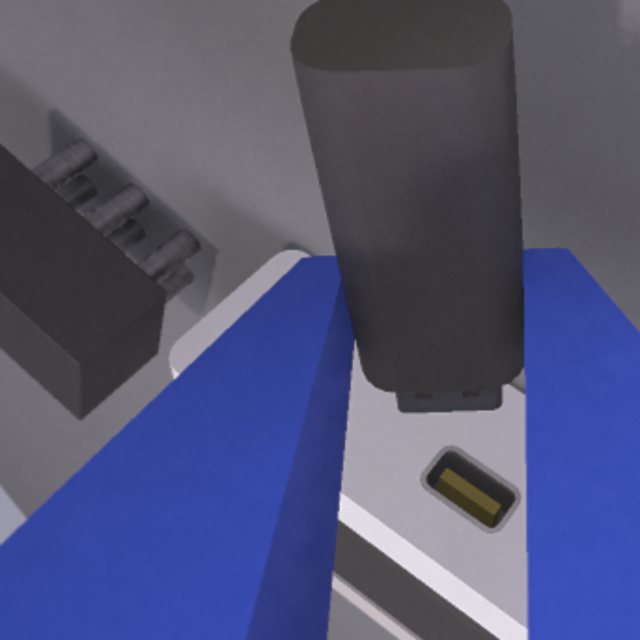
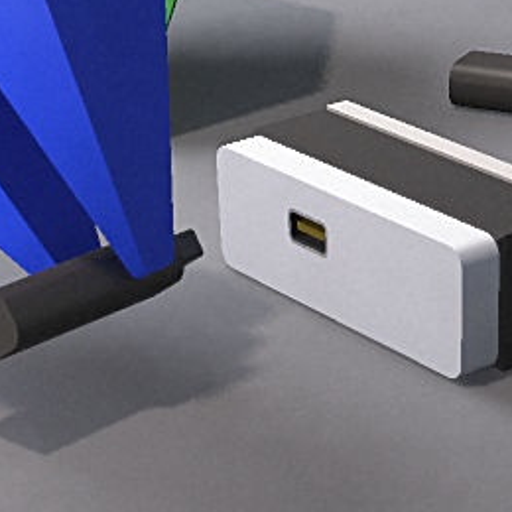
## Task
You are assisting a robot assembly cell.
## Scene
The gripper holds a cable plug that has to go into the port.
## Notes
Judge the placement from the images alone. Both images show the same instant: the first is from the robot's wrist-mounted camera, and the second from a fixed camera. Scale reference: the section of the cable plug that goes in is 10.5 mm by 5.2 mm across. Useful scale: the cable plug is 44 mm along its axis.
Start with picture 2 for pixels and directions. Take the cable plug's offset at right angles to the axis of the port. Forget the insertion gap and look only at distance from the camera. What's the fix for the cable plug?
Move it away from the camera.

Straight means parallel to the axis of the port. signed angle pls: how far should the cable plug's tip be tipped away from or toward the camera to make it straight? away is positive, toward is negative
-9°

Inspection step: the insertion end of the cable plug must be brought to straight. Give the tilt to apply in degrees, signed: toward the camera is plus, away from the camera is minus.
9°

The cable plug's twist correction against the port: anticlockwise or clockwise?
The twist correction is clockwise.

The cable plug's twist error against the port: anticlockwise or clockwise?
The twist error is anticlockwise.

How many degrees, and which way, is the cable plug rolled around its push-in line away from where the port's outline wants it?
34° counterclockwise.

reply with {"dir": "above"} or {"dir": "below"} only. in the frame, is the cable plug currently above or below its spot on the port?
{"dir": "above"}

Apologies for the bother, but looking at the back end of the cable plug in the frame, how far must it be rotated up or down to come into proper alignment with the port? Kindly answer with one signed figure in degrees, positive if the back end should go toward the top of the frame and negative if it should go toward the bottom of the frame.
+4°
